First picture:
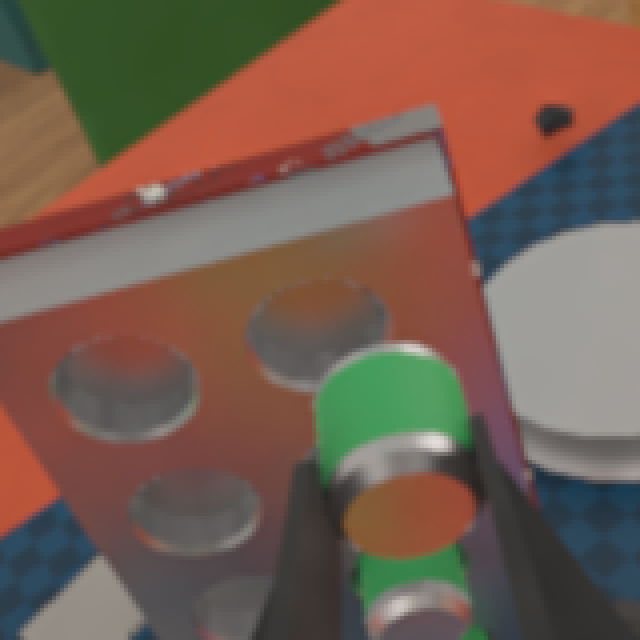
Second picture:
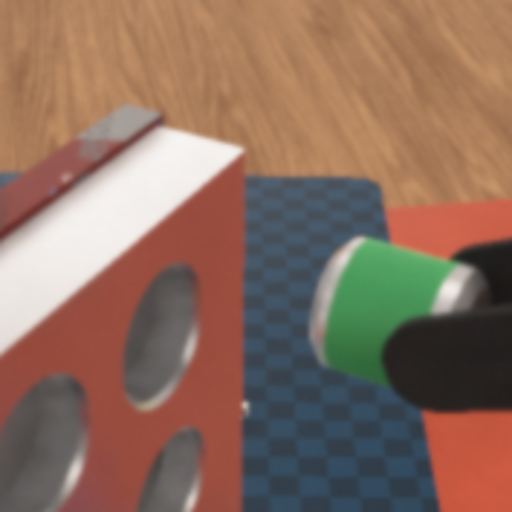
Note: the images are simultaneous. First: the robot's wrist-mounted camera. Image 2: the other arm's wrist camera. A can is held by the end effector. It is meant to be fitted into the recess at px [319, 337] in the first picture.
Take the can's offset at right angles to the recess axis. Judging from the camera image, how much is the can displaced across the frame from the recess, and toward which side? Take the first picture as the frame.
8.6 mm toward the right
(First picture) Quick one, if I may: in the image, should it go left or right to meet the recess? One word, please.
left
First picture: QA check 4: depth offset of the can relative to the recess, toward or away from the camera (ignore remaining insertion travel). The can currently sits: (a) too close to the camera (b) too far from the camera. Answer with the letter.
a
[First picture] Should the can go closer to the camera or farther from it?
Farther
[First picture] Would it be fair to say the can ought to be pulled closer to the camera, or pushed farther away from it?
pushed
